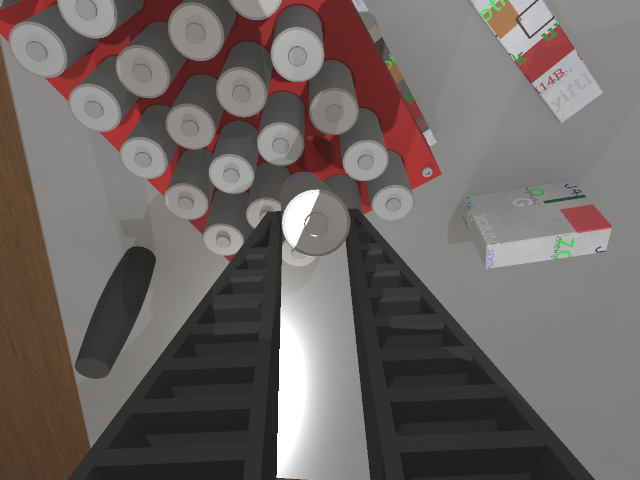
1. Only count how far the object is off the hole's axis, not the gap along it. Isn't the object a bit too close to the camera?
Yes

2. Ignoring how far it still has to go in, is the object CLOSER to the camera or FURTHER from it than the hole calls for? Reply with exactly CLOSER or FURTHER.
CLOSER

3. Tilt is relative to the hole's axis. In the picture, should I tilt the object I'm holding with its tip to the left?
No

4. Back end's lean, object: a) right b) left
a

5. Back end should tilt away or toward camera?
away

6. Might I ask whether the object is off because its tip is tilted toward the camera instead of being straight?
No

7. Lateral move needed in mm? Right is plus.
4 mm
